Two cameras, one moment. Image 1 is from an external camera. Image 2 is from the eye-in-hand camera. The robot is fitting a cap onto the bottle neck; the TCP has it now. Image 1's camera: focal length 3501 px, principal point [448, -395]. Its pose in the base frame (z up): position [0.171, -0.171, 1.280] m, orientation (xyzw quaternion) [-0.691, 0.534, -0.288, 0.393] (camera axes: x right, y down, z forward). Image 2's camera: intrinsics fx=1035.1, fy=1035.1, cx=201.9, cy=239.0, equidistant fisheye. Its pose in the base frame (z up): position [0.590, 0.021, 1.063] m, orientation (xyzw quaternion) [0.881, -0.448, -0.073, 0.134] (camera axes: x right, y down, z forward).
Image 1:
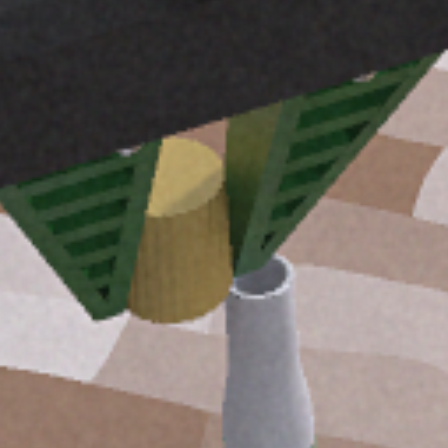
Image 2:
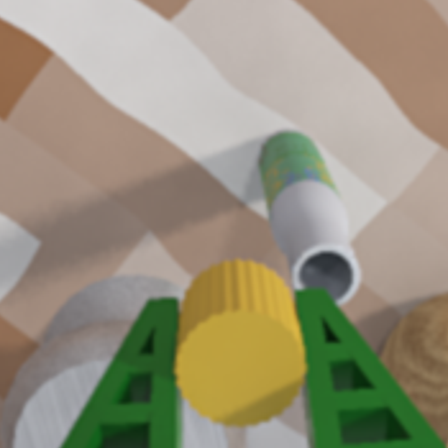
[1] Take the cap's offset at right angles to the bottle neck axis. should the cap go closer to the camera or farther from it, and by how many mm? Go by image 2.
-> closer to the camera, 0.9 mm

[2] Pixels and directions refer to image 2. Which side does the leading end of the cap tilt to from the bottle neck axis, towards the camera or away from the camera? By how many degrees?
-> 0.0 degrees
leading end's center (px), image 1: [173, 283]
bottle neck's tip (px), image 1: [258, 274]
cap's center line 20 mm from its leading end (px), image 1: [165, 182]
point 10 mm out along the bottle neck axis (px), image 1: [254, 225]
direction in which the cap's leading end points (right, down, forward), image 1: [0.02, 0.85, 0.53]
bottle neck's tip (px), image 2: [326, 277]
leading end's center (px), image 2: [237, 313]
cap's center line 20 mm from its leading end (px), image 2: [240, 367]
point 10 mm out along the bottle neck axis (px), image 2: [332, 299]
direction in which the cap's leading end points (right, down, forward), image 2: [0.01, -0.30, 0.95]
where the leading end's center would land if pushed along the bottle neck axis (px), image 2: [236, 298]
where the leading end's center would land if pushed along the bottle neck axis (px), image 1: [176, 314]

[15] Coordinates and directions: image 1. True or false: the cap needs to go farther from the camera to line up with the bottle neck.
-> True

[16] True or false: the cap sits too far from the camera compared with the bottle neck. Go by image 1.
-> False
